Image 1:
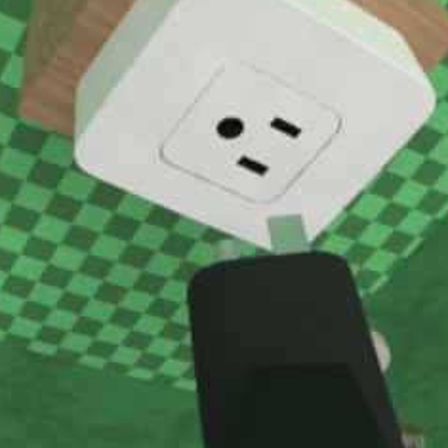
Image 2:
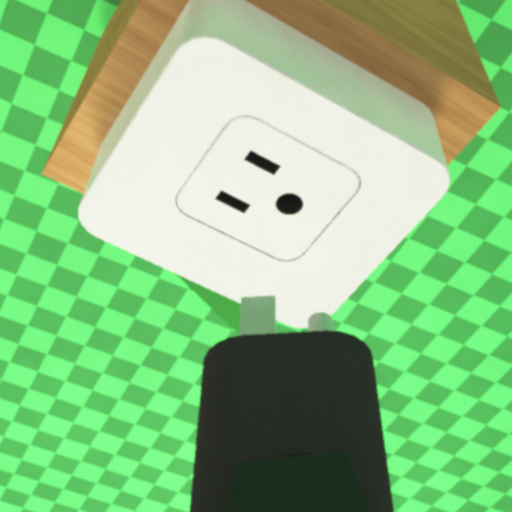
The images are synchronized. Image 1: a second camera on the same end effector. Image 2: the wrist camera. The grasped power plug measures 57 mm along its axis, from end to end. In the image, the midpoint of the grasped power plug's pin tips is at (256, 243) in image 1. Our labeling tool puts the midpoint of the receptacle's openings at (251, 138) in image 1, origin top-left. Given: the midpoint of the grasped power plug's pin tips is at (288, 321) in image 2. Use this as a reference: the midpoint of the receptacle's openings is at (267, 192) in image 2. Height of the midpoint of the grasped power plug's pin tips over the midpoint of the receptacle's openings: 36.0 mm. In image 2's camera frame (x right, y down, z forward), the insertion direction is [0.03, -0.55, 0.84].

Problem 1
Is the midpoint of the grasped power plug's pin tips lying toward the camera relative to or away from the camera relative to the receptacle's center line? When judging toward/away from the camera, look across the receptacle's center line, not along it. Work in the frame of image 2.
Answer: away
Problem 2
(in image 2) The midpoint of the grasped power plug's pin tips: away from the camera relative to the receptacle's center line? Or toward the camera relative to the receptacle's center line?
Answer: away
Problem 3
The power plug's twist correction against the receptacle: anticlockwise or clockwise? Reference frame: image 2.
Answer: The twist correction is clockwise.
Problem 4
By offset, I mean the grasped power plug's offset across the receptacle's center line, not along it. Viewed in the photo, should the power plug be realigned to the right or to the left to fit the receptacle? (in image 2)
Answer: Left
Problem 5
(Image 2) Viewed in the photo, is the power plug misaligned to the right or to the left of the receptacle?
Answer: Right
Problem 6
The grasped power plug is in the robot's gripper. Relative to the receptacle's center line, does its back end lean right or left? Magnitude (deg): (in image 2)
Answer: right, 1°
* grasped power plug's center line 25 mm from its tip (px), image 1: (277, 347)
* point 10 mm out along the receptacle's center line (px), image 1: (258, 166)
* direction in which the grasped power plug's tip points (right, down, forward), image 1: [-0.14, -0.55, 0.83]
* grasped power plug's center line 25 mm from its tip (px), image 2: (291, 433)
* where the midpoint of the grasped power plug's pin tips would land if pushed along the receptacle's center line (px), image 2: (288, 202)
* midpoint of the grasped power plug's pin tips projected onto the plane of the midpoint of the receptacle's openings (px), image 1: (230, 129)
